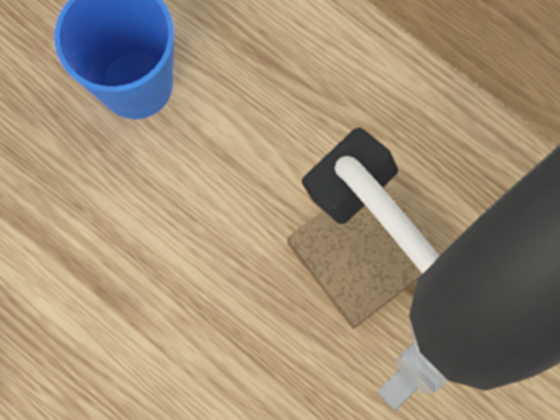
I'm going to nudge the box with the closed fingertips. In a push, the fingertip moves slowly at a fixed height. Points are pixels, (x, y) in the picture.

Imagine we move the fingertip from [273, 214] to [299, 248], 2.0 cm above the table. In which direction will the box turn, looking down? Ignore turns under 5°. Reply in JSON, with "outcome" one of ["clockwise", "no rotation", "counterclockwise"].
{"outcome": "counterclockwise"}
